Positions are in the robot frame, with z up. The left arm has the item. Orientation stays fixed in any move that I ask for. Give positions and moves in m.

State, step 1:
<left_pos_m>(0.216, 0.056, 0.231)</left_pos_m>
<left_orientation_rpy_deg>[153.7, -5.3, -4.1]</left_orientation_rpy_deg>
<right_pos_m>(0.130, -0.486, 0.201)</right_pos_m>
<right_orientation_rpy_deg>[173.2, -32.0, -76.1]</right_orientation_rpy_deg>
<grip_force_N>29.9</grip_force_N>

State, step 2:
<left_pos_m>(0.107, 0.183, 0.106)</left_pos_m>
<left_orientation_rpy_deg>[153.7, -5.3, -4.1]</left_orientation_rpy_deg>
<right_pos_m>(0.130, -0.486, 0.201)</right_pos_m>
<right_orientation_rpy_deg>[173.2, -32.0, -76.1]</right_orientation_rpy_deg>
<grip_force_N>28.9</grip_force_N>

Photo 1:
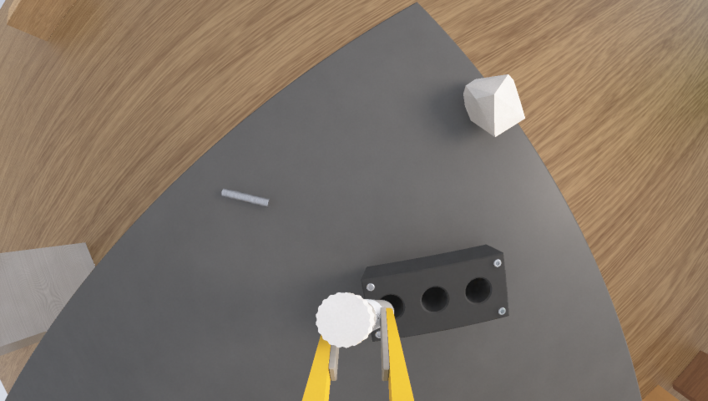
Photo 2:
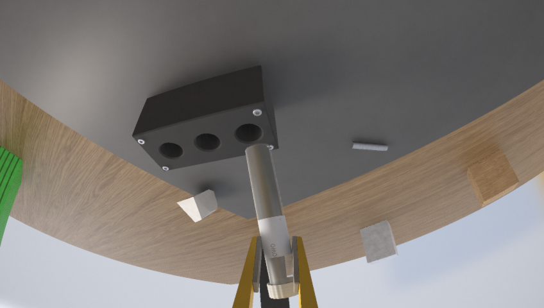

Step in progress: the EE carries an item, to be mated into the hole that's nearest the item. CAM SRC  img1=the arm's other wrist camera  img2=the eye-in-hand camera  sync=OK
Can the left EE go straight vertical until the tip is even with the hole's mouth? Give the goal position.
(0.107, 0.183, 0.095)
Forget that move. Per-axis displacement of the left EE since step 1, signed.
(-0.109, 0.127, -0.125)
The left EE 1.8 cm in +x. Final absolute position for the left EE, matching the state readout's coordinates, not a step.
(0.125, 0.183, 0.106)
